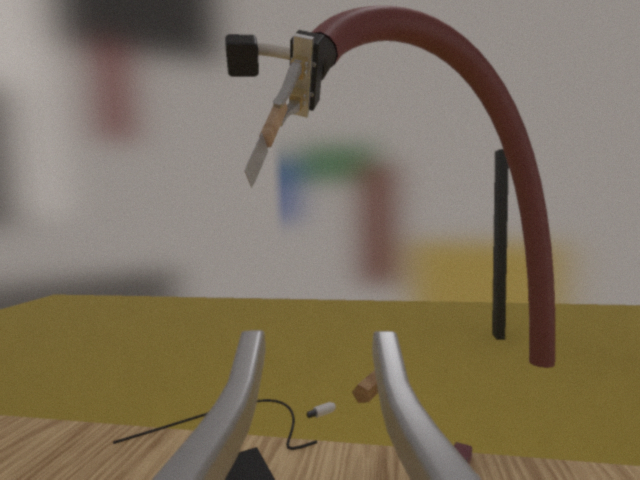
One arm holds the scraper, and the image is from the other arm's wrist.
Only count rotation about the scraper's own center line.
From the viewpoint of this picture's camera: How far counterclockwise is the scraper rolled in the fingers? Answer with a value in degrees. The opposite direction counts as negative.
+16
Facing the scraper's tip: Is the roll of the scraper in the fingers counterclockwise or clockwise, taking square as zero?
counterclockwise
